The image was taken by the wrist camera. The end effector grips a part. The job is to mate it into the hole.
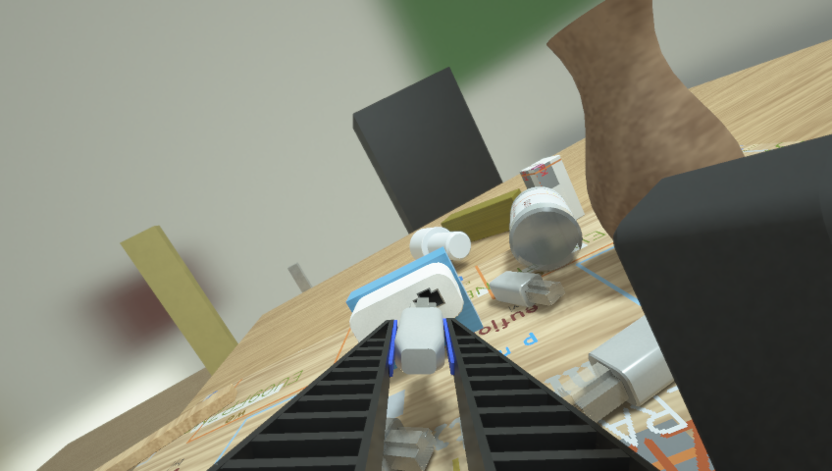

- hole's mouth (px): (429, 302)
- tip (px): (423, 309)
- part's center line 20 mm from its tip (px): (421, 327)
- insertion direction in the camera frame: [0.01, -0.19, 0.98]
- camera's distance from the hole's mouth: 16.7 cm
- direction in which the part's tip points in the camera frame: [0.05, -0.15, 0.99]
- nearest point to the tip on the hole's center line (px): (429, 309)
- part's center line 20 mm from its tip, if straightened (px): (423, 329)
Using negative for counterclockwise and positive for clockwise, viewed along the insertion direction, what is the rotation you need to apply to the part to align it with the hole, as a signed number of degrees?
-26°
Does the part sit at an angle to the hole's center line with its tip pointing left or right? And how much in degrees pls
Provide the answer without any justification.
2 deg right
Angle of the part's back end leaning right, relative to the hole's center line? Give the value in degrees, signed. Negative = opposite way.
-2
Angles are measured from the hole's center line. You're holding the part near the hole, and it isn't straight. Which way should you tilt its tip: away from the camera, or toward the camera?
toward
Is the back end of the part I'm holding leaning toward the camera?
Yes.
